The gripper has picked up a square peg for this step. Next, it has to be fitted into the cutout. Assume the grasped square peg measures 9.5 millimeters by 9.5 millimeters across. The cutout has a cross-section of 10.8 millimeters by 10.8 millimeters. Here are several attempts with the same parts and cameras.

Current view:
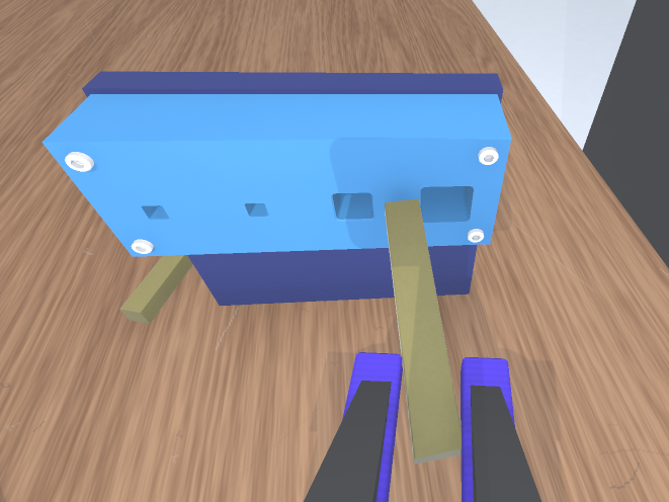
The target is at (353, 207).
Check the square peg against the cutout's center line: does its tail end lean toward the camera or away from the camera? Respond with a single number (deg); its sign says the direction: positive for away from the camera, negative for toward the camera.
6.1
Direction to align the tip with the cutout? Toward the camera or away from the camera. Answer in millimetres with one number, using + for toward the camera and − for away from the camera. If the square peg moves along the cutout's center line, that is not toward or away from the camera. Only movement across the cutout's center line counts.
-3.5
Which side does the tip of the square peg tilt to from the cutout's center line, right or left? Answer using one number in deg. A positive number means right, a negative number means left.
-6.9
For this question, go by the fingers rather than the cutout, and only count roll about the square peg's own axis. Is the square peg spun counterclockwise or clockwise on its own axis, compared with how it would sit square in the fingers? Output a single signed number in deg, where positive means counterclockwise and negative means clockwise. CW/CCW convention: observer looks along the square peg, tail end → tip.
-1.5
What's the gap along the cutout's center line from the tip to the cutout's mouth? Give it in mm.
3.9 mm

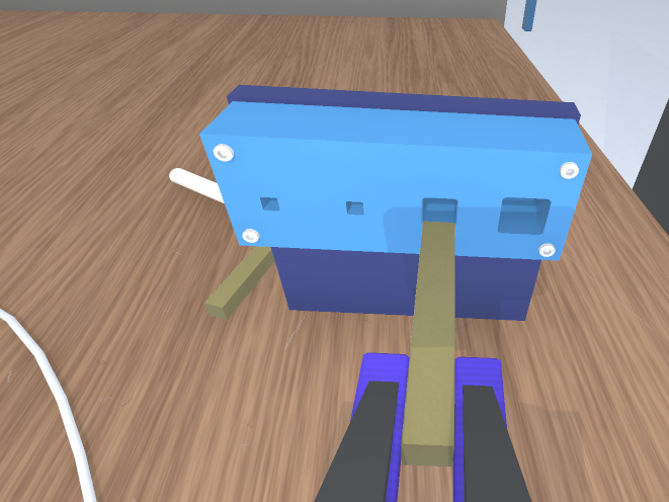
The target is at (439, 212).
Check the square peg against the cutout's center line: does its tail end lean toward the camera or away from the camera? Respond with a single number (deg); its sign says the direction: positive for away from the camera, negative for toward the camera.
0.0
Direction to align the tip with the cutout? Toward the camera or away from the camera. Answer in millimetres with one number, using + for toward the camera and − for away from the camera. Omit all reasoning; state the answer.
0.0
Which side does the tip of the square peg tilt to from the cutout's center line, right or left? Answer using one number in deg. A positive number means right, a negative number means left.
0.0
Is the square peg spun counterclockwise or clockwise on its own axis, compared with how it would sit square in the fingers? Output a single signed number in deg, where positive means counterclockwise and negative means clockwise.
0.0
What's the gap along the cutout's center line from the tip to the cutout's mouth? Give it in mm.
9.7 mm

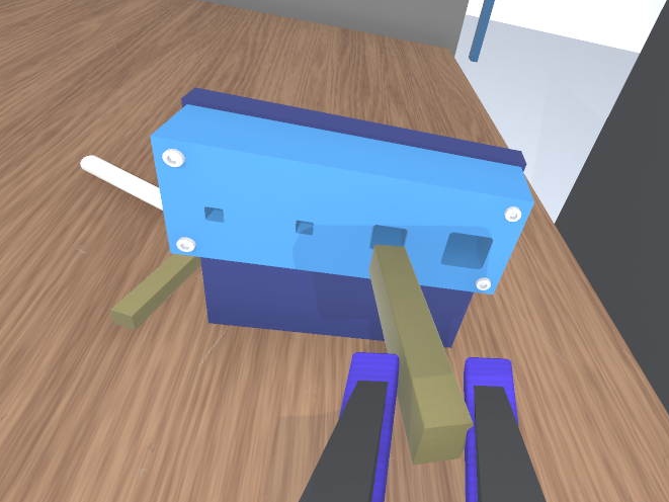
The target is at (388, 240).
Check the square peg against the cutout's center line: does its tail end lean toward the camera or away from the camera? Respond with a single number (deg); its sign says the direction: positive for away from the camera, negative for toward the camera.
-10.8
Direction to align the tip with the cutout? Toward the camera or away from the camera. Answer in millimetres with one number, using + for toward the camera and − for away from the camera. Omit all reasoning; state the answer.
-2.4
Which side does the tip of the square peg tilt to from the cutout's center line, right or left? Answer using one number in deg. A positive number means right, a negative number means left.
-13.0
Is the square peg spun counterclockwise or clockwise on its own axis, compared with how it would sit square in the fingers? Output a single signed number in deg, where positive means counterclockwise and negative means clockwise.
-12.8
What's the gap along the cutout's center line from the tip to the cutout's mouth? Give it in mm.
11.0 mm
